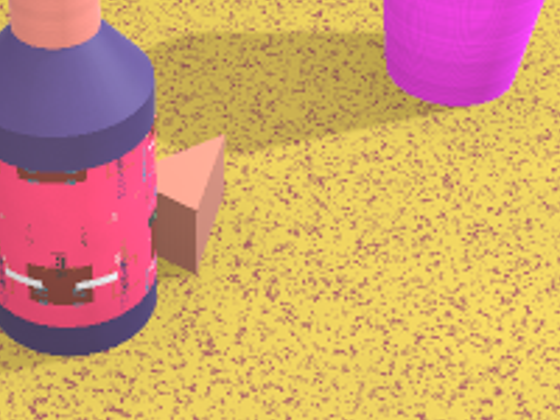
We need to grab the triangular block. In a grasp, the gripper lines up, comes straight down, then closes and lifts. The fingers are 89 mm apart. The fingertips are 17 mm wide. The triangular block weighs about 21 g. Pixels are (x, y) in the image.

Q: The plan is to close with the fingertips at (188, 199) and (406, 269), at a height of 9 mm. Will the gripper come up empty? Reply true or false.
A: true
